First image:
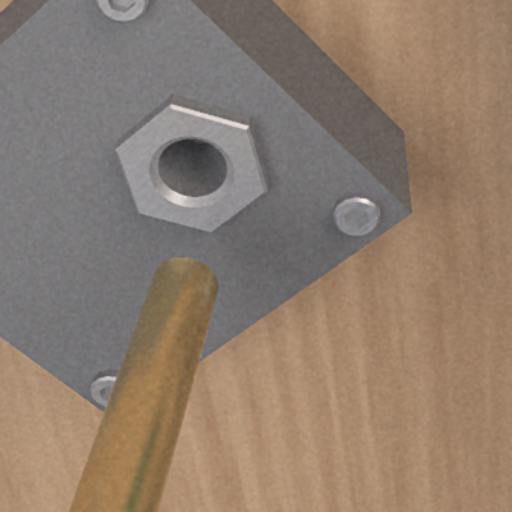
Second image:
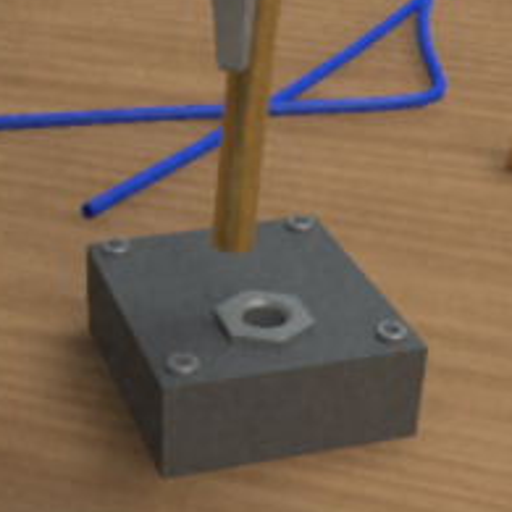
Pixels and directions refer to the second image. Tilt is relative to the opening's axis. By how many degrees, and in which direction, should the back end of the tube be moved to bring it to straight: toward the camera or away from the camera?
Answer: 4°, toward the camera
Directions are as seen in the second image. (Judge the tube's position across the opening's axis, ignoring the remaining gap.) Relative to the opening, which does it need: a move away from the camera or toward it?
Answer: toward
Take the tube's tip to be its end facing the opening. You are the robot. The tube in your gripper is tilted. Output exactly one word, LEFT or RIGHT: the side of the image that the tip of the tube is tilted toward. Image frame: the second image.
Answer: LEFT
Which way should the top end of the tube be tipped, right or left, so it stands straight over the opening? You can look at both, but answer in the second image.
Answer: It should be tipped left.
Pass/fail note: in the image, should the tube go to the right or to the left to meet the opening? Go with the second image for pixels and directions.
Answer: To the right
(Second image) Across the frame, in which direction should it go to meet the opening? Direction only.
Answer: right
